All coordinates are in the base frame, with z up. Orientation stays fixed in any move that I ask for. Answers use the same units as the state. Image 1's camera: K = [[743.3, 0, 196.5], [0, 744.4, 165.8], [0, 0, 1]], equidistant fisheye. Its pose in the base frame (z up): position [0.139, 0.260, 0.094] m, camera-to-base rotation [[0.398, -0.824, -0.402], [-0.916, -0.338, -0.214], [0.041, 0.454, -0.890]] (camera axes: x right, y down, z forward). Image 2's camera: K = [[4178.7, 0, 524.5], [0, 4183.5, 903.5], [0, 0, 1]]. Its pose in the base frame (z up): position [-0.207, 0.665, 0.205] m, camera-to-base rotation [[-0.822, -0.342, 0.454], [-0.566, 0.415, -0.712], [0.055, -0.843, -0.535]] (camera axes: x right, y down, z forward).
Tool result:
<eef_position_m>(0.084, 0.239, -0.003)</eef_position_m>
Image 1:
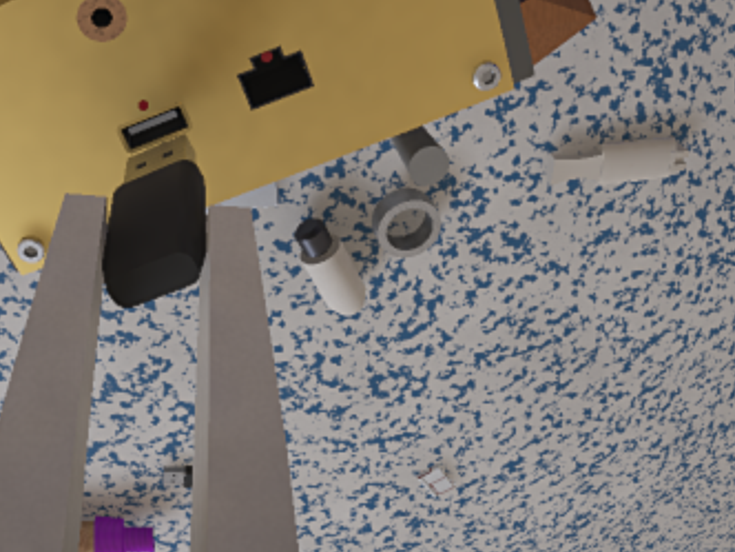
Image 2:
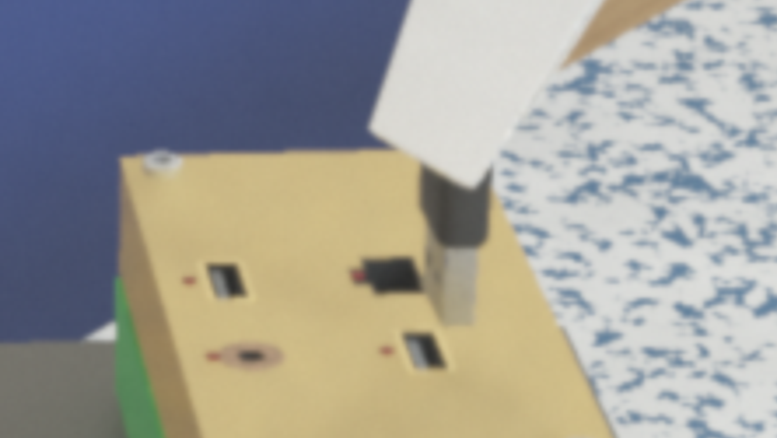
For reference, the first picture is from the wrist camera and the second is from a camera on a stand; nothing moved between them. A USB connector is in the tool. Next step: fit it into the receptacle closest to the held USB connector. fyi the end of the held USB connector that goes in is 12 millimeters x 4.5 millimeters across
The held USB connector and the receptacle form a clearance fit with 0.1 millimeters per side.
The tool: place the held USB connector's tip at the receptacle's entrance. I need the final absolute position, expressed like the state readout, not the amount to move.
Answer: (0.086, 0.241, -0.009)
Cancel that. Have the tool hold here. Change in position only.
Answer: (0.000, 0.000, 0.000)
